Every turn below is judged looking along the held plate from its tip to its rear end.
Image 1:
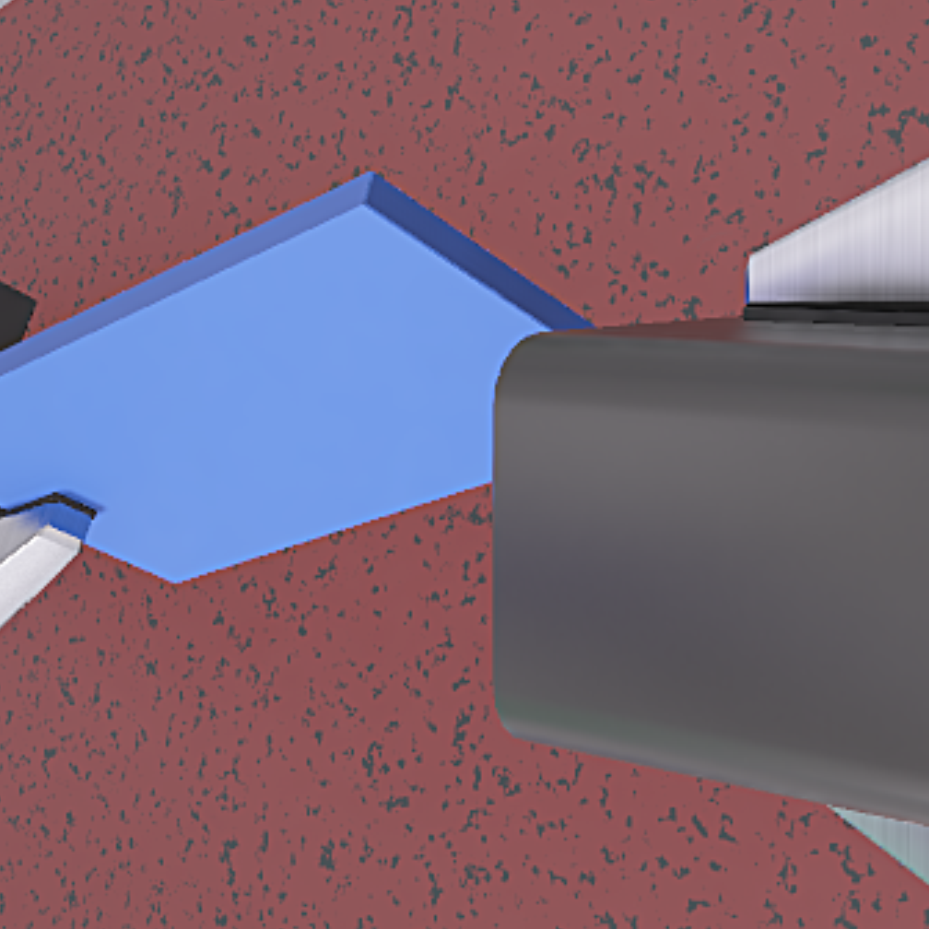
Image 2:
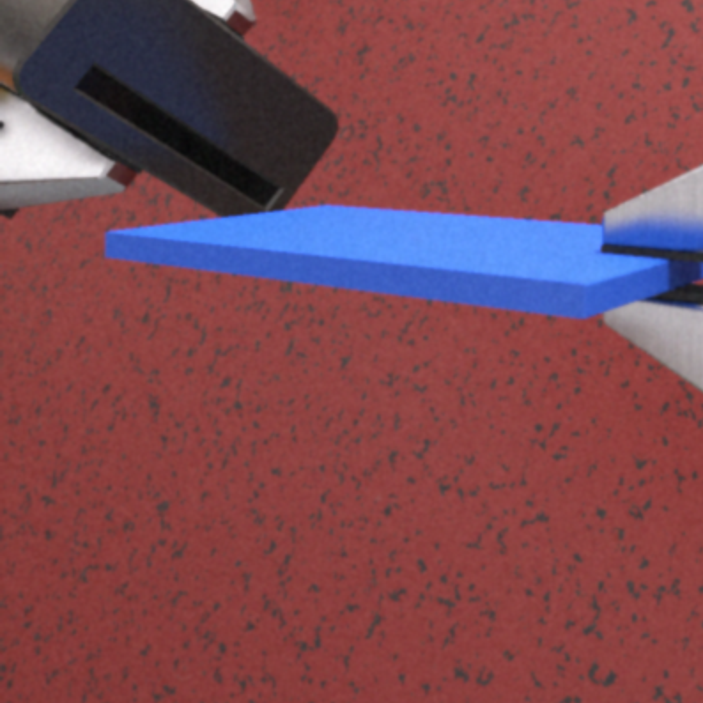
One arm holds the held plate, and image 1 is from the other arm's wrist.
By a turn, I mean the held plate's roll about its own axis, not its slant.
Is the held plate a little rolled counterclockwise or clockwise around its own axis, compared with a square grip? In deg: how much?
0 deg

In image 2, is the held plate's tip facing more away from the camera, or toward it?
away
